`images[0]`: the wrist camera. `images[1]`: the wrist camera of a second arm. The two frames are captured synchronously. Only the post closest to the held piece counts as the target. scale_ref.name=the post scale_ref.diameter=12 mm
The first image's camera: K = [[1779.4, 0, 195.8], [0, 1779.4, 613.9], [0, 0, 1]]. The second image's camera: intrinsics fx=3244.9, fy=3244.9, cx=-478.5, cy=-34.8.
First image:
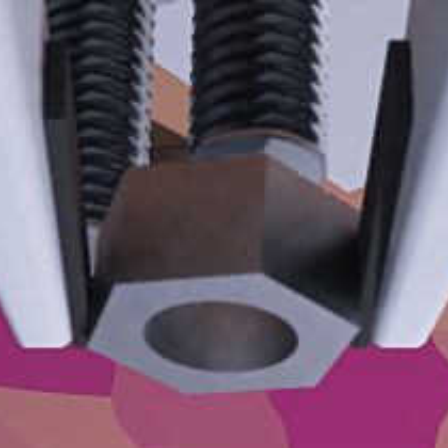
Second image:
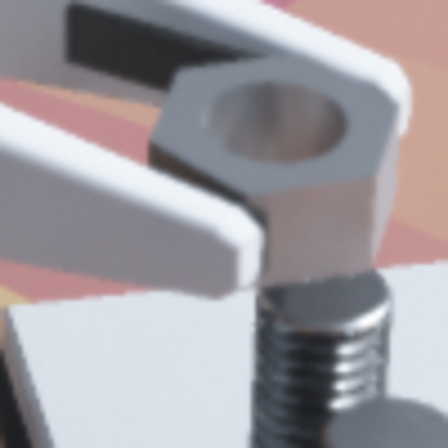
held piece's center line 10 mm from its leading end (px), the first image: (220, 335)
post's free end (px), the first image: (257, 174)
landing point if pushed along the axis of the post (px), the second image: (267, 285)
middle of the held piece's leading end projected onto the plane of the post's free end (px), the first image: (230, 144)
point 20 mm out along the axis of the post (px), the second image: (335, 96)
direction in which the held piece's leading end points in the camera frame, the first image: [0.06, -0.95, 0.30]
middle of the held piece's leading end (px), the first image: (228, 223)
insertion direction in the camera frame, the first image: [0.03, -0.95, 0.32]
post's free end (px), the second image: (324, 288)
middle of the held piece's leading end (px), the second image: (271, 217)
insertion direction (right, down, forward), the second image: [0.08, 0.86, 0.50]
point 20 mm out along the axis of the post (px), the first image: (252, 391)
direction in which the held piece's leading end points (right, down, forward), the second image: [0.09, 0.85, 0.52]
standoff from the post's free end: 7 mm

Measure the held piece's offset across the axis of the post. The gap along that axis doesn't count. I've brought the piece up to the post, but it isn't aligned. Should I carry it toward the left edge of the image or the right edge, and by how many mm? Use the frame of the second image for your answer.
The right edge, 5 mm
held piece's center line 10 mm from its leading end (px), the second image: (274, 123)

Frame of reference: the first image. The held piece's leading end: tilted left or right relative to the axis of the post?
right
